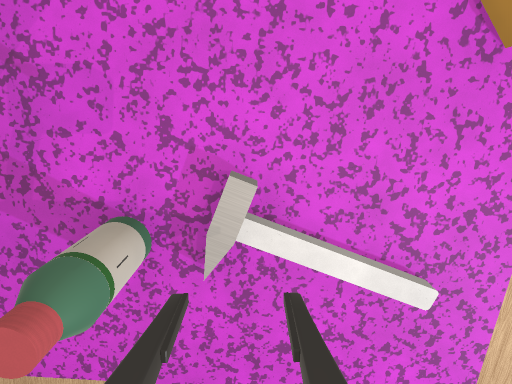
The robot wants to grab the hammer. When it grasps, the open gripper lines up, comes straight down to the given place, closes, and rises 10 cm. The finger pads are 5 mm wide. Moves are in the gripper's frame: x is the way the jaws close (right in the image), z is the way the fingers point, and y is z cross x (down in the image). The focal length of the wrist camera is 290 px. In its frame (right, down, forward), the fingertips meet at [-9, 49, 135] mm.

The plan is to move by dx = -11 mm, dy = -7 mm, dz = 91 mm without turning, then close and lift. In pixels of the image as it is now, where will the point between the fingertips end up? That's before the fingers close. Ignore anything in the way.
[227, 219]

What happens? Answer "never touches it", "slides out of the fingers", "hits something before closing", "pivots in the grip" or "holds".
never touches it
